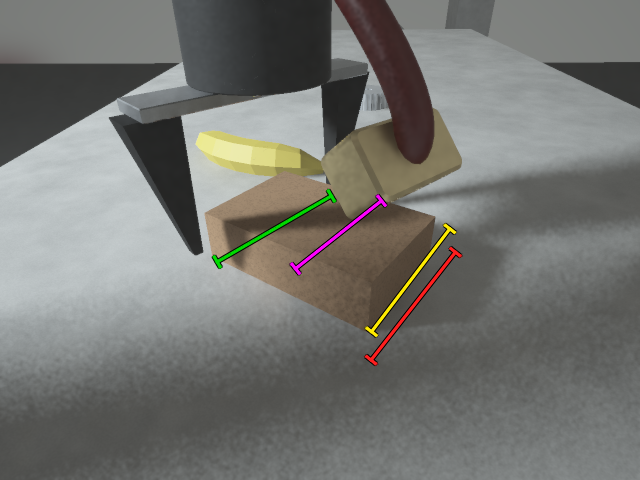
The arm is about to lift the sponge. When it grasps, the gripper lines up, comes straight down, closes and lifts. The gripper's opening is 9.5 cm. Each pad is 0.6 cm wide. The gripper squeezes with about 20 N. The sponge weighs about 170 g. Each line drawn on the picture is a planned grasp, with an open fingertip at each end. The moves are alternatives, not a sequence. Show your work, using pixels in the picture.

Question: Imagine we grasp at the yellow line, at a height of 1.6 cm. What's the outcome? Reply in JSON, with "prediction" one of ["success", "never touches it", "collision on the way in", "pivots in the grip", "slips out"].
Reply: Open fingertips: (371, 331) and (449, 228)
Way in: clear.
Between the pads: nothing. They close 0.2 cm to the side of it.
Answer: {"prediction": "never touches it"}

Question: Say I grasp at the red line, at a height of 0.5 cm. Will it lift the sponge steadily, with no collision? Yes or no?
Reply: Open fingertips: (371, 360) and (455, 252)
Way in: clear.
Between the pads: nothing. They close 0.8 cm to the side of it.
Answer: No

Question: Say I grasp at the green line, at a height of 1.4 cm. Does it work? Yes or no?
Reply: Open fingertips: (217, 261) and (331, 195)
Way in: clear.
The fingers overlap it by 1.5 cm from their tips.
Width at the pads: 6.8 cm
Once gripped, the pads press on it about 5° from head-on.
Weight: about 170 g
Center of mass: (318, 237), 2.7 cm horizontally from the middle of where it's gripped
The pads can hold that.
Answer: Yes
